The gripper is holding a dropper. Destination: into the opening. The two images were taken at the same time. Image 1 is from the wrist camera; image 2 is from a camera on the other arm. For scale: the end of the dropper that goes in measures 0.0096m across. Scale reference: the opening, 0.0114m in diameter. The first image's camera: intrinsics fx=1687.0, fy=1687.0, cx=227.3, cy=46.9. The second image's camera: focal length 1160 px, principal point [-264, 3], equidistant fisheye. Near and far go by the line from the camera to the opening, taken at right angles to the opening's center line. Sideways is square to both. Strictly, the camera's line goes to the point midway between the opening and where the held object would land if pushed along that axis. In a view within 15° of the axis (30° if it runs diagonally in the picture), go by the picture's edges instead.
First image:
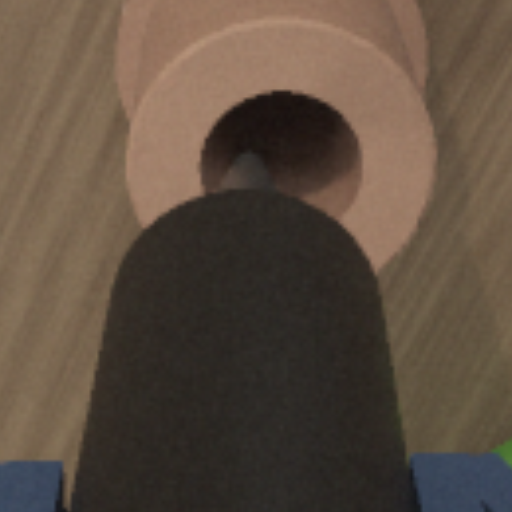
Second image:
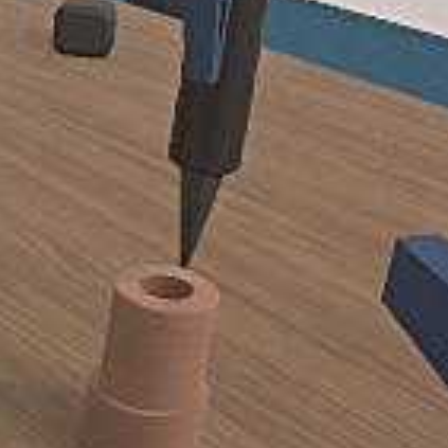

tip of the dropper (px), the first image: [248, 165]
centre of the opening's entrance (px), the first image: [281, 168]
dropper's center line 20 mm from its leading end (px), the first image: [246, 295]
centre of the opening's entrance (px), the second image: [167, 287]
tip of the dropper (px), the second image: [183, 266]
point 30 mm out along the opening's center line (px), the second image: [189, 145]
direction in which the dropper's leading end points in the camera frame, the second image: [-0.06, 0.98, 0.21]
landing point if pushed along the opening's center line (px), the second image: [180, 285]
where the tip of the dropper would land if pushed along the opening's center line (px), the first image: [247, 141]
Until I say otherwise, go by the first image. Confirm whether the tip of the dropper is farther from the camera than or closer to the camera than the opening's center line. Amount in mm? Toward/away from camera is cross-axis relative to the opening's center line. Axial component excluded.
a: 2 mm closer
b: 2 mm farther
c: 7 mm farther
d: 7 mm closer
a
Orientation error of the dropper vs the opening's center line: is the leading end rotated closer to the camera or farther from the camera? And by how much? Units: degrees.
1° farther
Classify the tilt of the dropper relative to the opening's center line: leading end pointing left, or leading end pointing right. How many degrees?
1° right
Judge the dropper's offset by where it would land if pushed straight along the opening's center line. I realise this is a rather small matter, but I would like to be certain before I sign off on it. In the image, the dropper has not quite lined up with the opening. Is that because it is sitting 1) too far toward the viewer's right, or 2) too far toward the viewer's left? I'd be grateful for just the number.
2
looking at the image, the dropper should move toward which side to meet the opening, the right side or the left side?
the right side
